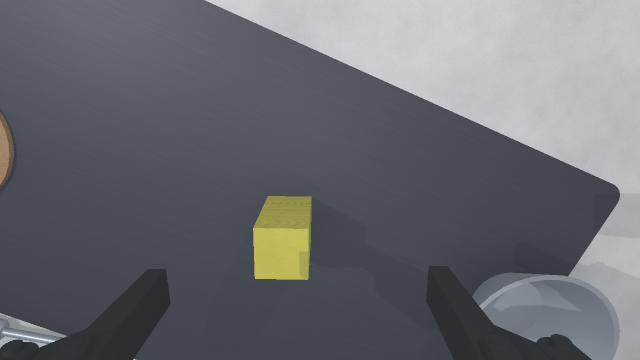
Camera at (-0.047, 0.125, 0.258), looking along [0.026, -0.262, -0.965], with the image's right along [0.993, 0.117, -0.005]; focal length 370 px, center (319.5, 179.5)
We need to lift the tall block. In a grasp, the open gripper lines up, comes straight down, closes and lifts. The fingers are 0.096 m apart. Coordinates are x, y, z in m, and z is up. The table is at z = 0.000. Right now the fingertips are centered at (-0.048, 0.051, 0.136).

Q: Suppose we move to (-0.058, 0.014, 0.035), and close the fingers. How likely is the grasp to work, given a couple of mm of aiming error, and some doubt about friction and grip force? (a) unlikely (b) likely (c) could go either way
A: b
